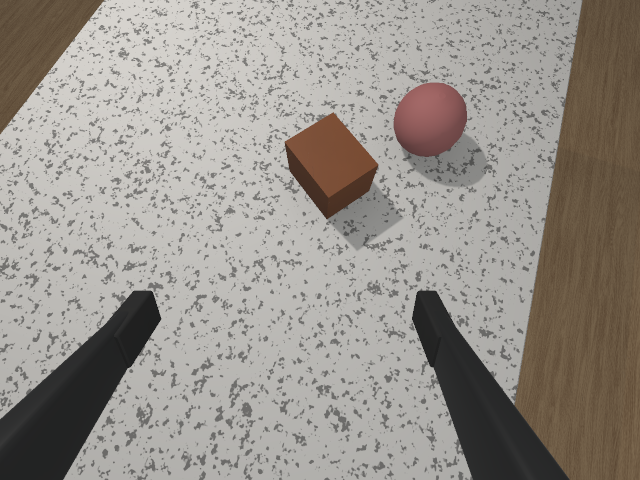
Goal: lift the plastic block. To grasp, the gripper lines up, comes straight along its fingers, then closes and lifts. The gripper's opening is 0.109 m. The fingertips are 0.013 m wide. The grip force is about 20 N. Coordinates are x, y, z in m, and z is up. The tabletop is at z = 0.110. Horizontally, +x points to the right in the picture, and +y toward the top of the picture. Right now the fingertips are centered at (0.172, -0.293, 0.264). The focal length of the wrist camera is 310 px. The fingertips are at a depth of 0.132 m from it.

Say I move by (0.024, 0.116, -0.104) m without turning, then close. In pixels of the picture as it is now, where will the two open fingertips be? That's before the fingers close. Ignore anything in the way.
(266, 177) and (393, 178)

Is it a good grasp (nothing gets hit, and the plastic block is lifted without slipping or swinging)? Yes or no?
No

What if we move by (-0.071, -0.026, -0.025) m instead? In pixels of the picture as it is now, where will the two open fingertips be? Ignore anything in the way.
(27, 364) and (255, 364)

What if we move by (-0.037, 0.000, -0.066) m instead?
(150, 314) and (324, 314)

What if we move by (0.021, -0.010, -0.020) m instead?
(218, 329) and (446, 329)

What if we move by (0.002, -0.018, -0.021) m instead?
(178, 348) and (408, 348)
